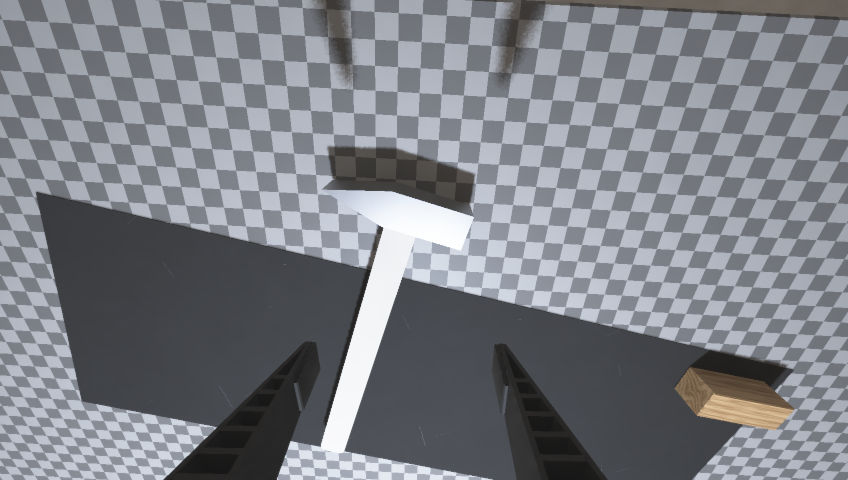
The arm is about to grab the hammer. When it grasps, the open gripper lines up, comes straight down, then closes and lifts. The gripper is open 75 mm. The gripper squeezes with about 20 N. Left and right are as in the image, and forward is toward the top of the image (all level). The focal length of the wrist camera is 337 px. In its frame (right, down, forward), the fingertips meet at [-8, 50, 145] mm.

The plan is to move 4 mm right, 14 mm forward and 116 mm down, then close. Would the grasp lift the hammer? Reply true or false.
true

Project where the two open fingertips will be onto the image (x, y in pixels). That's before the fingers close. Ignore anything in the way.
[370, 226] and [473, 227]

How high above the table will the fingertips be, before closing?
8 mm
